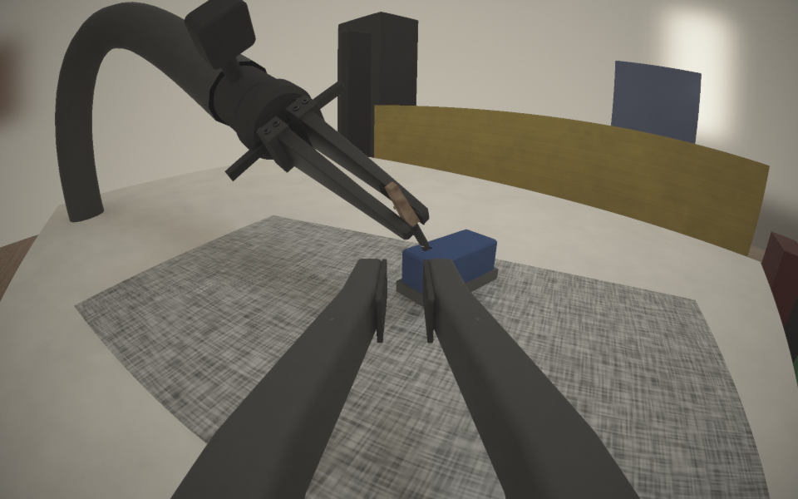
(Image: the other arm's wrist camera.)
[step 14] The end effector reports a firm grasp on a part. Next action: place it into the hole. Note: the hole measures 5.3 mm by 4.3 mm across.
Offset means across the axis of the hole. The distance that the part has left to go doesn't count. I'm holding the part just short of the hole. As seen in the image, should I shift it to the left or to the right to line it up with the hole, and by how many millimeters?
To the right, 1.2 mm
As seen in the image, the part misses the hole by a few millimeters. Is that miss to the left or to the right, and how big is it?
To the left, 1.2 mm
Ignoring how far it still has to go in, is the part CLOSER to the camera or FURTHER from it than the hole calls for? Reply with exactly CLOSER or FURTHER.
CLOSER
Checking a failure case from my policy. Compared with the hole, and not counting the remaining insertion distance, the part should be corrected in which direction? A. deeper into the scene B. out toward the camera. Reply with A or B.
A
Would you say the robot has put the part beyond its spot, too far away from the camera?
No
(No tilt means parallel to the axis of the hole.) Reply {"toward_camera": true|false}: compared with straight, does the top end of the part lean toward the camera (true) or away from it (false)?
{"toward_camera": true}
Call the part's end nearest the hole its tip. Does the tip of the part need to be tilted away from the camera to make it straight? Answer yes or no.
no
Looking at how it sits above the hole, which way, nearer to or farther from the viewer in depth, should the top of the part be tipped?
Away from the viewer
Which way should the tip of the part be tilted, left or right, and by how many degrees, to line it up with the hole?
Left, 23 degrees
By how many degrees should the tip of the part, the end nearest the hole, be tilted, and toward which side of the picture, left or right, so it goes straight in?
23° to the left
